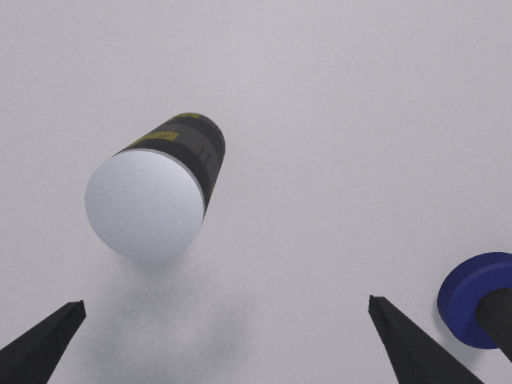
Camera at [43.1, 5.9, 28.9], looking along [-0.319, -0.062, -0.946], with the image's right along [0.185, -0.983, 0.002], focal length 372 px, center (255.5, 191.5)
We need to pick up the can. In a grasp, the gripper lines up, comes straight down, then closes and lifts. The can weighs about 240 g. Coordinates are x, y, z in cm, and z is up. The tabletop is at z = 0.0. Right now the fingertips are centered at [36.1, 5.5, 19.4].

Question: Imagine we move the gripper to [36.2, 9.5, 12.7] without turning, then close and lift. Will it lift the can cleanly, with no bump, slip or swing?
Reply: Yes

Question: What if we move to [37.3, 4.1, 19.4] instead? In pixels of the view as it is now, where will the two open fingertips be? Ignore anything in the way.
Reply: [133, 281] and [425, 275]

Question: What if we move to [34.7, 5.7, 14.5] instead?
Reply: [126, 265] and [322, 261]
